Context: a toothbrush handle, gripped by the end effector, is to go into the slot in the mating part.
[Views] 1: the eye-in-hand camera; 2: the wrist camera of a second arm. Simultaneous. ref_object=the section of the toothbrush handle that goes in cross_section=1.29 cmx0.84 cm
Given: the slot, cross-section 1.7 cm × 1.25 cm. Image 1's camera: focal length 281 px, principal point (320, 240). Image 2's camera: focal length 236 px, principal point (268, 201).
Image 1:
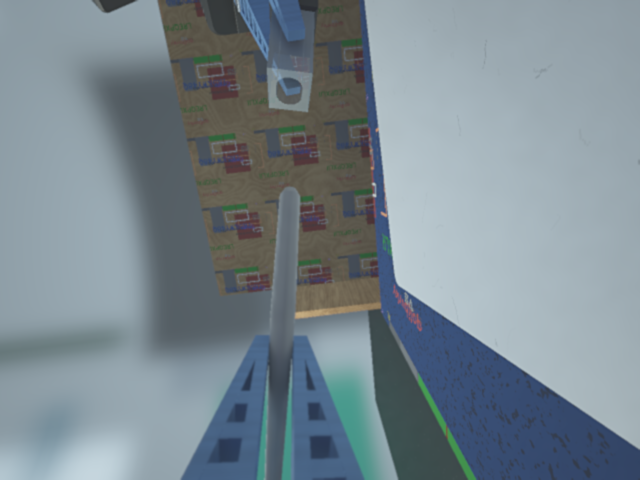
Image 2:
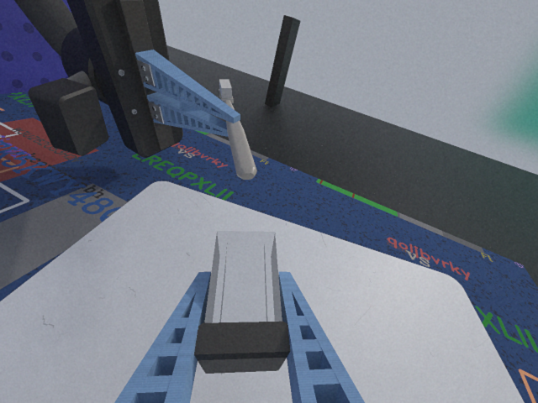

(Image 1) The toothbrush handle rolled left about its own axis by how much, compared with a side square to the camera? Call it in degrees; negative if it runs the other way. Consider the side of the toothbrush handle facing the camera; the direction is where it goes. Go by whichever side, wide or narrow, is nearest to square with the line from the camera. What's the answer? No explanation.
0

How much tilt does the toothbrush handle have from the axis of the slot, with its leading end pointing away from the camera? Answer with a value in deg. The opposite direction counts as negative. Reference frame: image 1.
+11

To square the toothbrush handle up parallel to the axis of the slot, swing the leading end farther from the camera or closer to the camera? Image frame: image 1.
Closer

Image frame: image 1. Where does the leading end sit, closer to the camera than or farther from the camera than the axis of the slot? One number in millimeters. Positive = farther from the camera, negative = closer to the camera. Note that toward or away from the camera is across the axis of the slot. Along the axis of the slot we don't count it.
+0.1
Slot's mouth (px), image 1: (289, 91)
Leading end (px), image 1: (290, 192)
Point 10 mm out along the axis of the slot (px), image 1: (288, 109)
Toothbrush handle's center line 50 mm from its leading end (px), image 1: (283, 308)
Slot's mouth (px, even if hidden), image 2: (245, 244)
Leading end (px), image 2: (247, 176)
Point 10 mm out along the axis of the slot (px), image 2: (246, 227)
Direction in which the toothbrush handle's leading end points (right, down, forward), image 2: [0.23, 0.71, -0.66]
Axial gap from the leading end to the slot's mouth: 51.9 mm
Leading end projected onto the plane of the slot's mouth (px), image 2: (246, 248)
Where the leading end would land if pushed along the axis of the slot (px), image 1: (295, 92)
